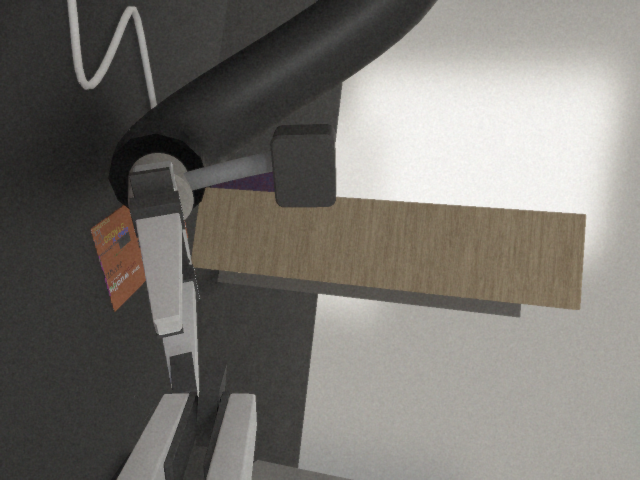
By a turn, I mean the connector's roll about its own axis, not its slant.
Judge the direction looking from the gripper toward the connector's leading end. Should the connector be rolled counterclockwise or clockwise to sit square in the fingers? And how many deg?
7° counterclockwise
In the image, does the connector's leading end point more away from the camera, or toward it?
away
